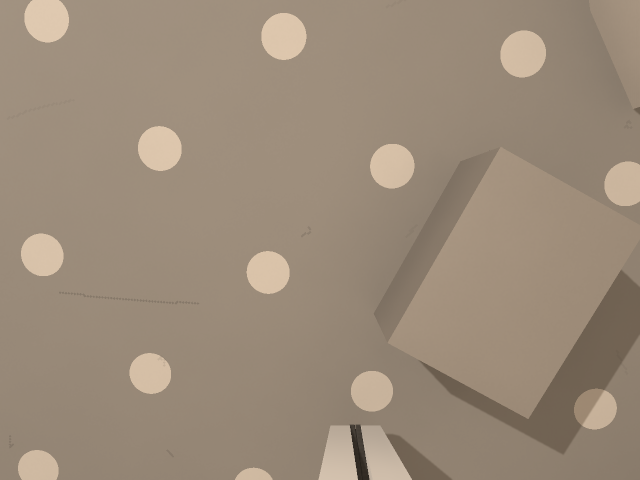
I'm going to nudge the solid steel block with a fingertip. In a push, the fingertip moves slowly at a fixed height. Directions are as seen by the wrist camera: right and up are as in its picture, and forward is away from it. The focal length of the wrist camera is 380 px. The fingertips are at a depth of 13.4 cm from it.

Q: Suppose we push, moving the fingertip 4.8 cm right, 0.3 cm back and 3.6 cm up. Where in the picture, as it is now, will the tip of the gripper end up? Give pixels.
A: [495, 333]

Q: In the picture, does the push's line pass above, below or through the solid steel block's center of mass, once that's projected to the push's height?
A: Below it

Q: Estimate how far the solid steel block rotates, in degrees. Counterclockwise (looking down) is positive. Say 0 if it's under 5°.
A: 30

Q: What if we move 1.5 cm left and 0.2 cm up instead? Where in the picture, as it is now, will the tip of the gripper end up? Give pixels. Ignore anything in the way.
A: [311, 426]
